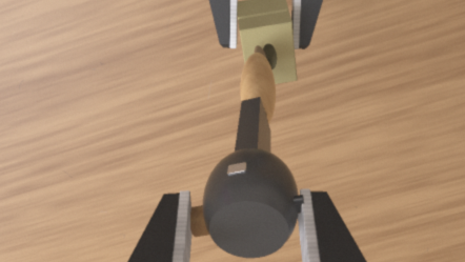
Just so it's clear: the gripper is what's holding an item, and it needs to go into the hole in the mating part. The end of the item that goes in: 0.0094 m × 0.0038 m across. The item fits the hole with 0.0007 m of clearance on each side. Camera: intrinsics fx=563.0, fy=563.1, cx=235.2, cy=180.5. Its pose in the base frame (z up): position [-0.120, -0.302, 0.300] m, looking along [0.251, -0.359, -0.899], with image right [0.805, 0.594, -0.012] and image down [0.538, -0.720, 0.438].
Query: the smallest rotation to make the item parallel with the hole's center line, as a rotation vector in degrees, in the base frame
[-2, 7, 2]
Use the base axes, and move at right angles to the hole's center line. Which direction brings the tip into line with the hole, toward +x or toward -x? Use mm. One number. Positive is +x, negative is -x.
2.8
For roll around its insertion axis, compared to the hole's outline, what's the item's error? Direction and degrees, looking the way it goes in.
Counterclockwise 8°
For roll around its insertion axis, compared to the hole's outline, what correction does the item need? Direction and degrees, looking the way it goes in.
Clockwise 8°
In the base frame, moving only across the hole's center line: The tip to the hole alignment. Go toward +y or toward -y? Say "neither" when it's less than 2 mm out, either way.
neither
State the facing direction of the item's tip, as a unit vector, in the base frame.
[-0.10, 0.22, -0.97]
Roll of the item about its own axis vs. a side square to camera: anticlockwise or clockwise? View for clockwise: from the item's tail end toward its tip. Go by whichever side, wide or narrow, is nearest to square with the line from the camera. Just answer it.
Anticlockwise
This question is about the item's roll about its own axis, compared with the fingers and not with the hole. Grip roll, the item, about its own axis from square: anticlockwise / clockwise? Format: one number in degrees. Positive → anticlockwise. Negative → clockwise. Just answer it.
15
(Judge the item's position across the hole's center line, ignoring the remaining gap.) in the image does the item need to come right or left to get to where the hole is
right
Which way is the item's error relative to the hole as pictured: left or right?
Left
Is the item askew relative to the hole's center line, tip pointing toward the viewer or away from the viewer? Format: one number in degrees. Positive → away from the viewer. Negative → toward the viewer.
4
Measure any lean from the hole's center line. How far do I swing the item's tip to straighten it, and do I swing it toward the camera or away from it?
4°, toward the camera
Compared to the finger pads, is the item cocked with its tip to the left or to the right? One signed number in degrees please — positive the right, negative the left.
4
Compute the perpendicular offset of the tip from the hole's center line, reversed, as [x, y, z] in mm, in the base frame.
[2.8, 1.6, -0.3]
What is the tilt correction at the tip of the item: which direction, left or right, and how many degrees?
Left, 6°
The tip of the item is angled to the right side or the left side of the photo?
It is angled to the right side.
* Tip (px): [260, 56]
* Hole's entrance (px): [269, 57]
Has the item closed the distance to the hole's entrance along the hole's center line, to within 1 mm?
Yes
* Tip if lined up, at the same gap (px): [269, 57]
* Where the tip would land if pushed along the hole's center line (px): [260, 56]
